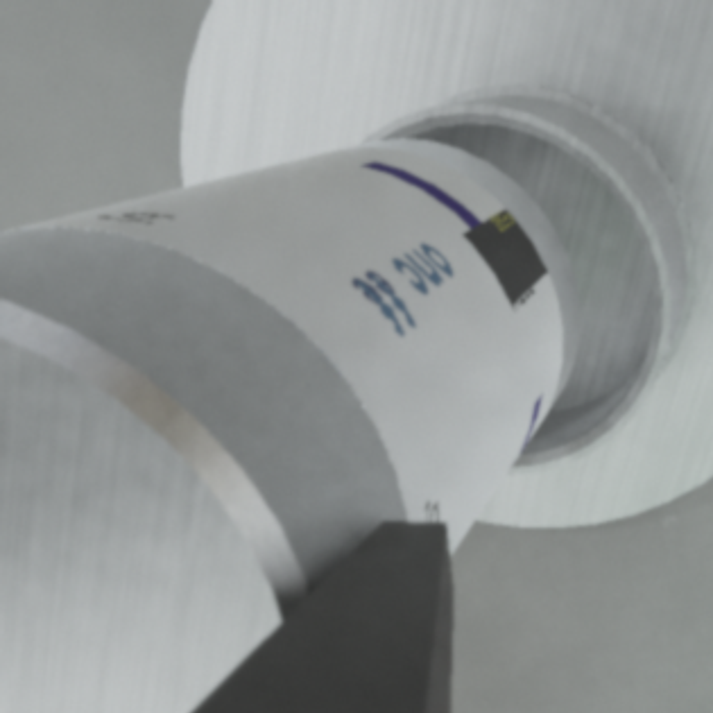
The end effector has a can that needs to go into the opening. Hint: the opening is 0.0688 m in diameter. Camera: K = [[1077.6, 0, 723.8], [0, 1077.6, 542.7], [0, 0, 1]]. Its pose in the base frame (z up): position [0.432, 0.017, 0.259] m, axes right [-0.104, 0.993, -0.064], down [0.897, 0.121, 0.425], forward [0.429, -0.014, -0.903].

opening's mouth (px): x=487, y=302
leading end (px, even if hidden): x=426, y=305
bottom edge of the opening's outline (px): x=501, y=459
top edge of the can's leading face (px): x=408, y=149
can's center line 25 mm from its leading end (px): x=381, y=337
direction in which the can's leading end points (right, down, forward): [0.06, -0.42, 0.90]
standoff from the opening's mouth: 13.4 mm
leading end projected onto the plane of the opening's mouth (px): x=446, y=290
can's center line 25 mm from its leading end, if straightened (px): x=381, y=337
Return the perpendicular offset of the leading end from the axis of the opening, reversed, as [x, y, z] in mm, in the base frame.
[1.5, 8.4, 0.0]
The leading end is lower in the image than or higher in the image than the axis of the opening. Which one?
higher
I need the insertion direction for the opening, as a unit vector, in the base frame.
[0.00, 0.00, -1.00]
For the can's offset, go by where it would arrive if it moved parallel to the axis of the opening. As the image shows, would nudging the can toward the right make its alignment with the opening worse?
No
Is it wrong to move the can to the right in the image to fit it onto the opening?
No
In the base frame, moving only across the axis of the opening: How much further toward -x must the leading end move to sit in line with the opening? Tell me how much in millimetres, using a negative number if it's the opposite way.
-1.5
